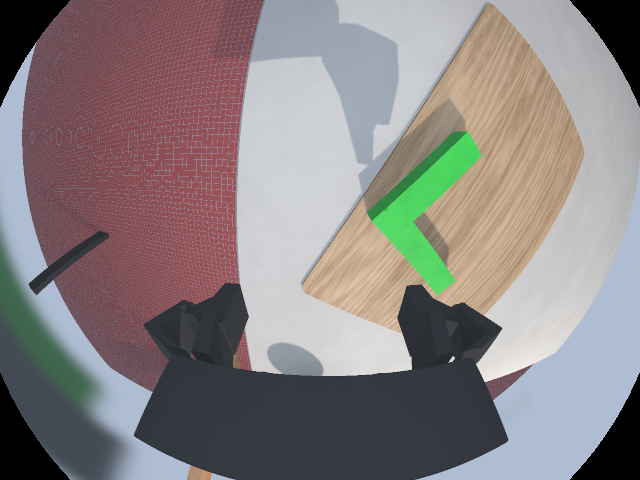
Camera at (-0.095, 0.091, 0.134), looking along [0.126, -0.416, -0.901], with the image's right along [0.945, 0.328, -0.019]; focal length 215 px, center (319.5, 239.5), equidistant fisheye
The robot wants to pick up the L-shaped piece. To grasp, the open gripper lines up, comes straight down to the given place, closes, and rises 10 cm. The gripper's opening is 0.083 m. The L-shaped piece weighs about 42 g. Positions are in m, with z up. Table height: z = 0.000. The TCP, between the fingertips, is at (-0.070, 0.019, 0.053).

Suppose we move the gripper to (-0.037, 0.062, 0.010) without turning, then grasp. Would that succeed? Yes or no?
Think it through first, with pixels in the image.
Open fingertips: (330, 219) and (449, 223)
Their height above the table: 0.010 m
Way in: clear.
The fingers overlap it by 0.006 m from their tips.
Width at the pads: 0.039 m
Once gripped, the pads press on it about 20° from head-on.
Weight: about 42 g
Center of mass: (426, 218), 0.021 m horizontally from the middle of where it's gripped
The pads can hold that.
Answer: Yes
